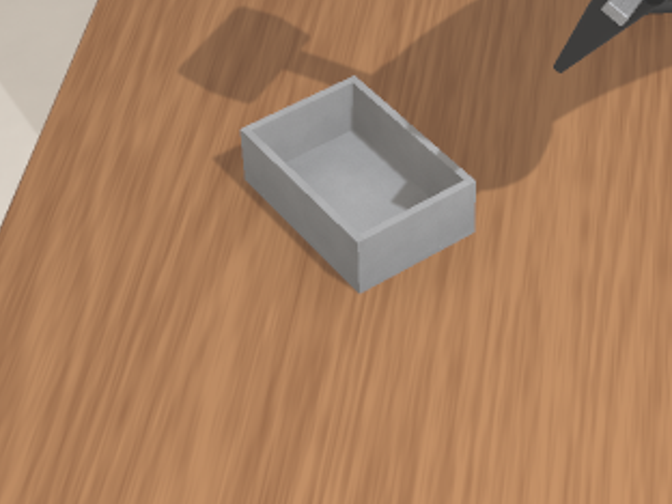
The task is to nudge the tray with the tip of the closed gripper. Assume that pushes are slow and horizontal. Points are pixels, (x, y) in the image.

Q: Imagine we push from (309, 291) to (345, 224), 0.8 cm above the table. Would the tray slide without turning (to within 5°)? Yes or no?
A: No
